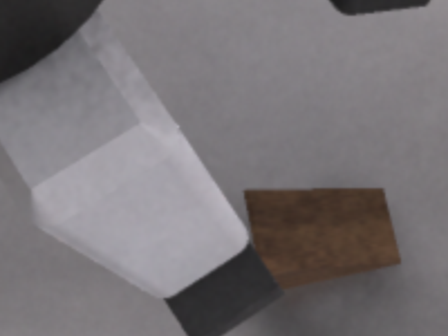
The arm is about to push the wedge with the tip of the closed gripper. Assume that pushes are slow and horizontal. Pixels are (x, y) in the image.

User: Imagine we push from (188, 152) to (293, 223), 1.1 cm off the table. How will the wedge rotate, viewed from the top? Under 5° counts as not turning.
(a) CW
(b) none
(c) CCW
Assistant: c
